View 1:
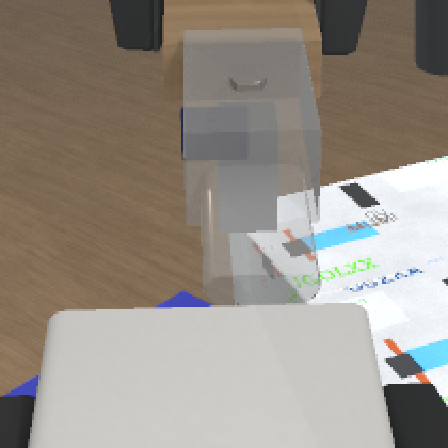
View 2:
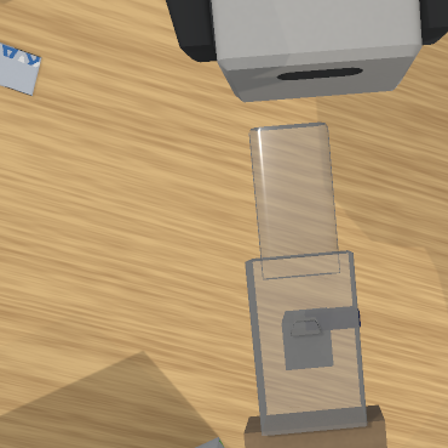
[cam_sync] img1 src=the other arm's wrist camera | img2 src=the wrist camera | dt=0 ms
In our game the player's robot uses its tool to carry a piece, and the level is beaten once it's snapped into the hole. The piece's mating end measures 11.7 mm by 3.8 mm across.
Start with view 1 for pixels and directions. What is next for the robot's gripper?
Move the piece 0.005 m to the left and 0.002 m further from the camera. Then push it straight in.
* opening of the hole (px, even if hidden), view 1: [209, 360]
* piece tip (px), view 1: [262, 289]
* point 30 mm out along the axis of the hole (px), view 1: [205, 176]
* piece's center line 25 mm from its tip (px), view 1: [249, 149]
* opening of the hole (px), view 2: [320, 74]
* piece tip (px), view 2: [288, 126]
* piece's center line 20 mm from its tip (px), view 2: [300, 263]
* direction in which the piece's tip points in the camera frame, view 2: [-0.09, -0.99, -0.09]
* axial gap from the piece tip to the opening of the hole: 0.008 m
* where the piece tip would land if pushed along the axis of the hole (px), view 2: [283, 73]
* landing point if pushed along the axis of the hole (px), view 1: [267, 343]
